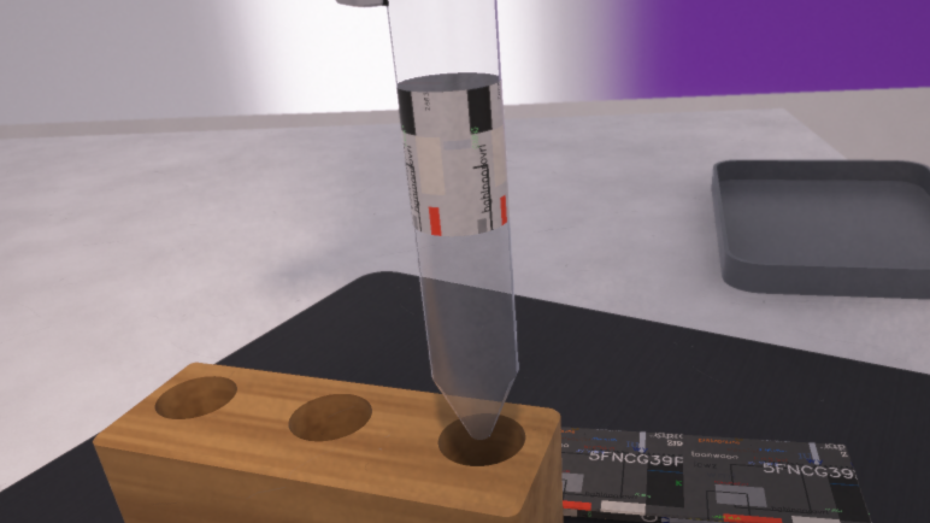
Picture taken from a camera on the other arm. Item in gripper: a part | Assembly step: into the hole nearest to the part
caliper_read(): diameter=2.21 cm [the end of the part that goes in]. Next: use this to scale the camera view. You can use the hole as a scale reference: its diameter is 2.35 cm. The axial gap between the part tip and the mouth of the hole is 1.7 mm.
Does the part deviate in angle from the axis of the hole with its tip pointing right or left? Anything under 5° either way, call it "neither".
neither
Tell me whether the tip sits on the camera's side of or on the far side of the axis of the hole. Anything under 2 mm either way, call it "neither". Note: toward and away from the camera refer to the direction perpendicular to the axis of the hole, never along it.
neither
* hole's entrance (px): (481, 438)
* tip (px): (480, 433)
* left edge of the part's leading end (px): (470, 434)
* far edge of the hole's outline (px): (479, 413)
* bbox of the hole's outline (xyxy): [438, 413, 525, 466]
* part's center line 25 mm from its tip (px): (473, 352)
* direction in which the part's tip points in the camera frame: [0.05, 0.88, 0.48]
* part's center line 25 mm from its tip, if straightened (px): (473, 352)
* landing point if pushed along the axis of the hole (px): (481, 438)
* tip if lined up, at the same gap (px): (481, 433)
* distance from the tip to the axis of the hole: 0.1 mm
